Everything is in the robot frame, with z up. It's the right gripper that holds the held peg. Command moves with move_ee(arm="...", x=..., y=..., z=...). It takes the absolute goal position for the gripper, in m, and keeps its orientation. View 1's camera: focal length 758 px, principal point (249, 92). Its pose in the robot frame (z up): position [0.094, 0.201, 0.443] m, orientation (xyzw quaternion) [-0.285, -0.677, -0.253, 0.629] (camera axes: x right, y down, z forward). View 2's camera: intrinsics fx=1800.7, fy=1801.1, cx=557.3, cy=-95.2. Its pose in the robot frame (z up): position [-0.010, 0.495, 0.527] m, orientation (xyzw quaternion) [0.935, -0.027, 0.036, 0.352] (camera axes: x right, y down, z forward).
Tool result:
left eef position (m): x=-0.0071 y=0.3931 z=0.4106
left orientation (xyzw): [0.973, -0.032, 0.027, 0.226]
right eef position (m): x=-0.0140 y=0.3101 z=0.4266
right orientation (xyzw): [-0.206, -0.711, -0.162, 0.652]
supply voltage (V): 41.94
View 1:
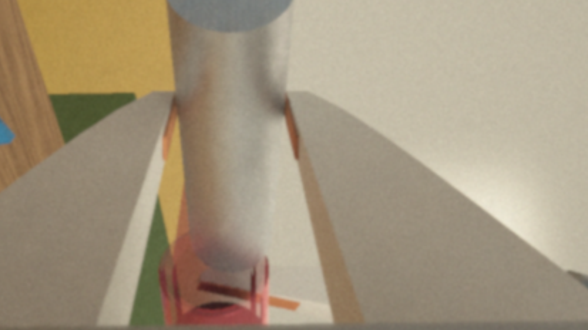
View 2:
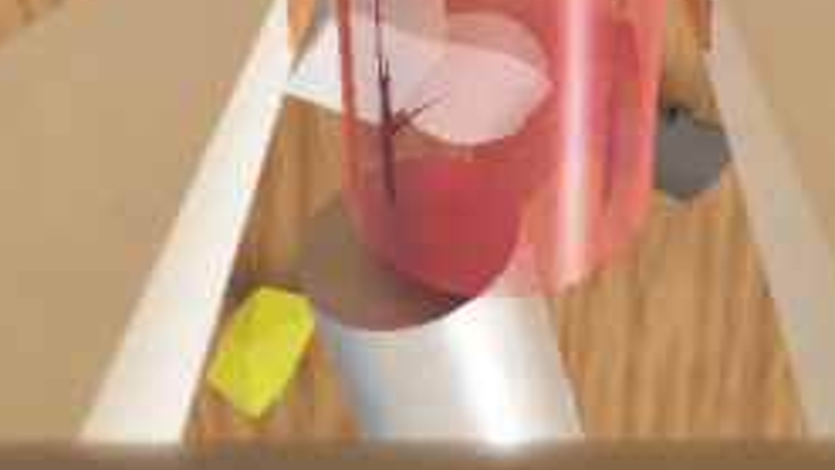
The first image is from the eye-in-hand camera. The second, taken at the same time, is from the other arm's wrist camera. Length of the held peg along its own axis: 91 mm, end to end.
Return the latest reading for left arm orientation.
[0.973, -0.032, 0.027, 0.226]
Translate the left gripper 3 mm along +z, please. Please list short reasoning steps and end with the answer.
Now at x=-0.0071 y=0.3931 z=0.4106
Move by x=0.0000 y=0.0000 z=0.0030
x: -0.0071 + 0.0000 = -0.0071
y: 0.3931 + 0.0000 = 0.3931
z: 0.4106 + 0.0030 = 0.4136
So: move_ee(arm="left", x=-0.0071, y=0.3931, z=0.4136)
